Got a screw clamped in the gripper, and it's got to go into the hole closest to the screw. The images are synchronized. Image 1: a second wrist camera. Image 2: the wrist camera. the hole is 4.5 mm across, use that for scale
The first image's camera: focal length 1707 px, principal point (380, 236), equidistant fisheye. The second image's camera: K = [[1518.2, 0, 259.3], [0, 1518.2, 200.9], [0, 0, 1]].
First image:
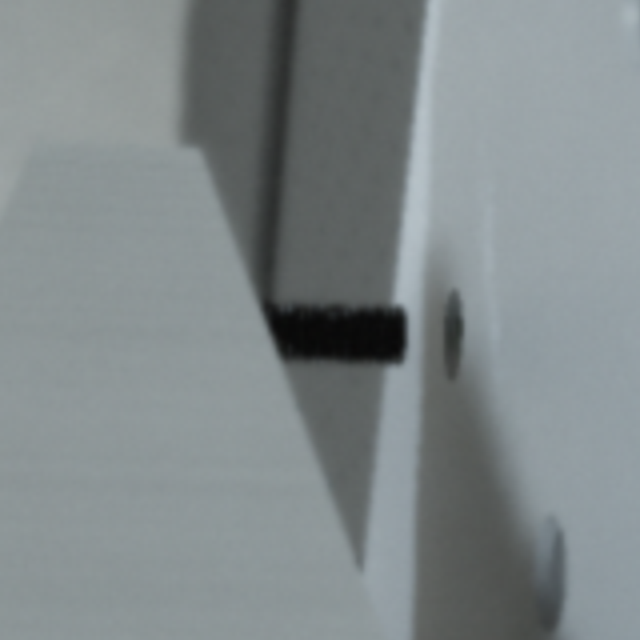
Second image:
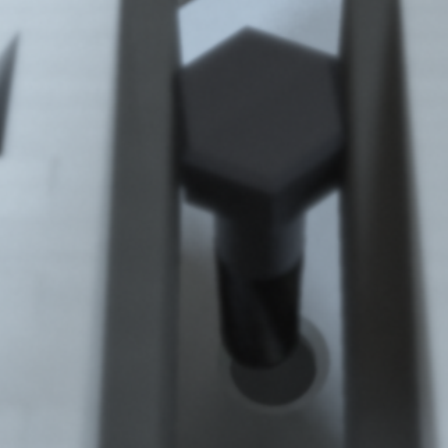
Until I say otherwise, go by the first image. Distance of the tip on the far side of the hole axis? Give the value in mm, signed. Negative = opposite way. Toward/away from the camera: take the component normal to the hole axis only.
0.7

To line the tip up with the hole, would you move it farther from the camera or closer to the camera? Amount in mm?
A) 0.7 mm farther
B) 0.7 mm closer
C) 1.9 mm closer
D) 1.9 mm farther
B
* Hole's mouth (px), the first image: (453, 334)
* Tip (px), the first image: (402, 335)
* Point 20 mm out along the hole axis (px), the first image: (124, 322)
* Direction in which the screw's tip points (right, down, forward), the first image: [0.99, 0.04, 0.15]
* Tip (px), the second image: (259, 334)
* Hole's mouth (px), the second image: (273, 360)
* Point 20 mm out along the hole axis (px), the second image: (283, 173)
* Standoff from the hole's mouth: 3.0 mm
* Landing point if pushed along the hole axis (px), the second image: (259, 356)
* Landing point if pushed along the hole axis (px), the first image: (450, 337)

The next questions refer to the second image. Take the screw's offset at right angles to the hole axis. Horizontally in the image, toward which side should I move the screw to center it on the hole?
The right.

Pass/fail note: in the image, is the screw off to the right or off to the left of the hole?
Off to the left
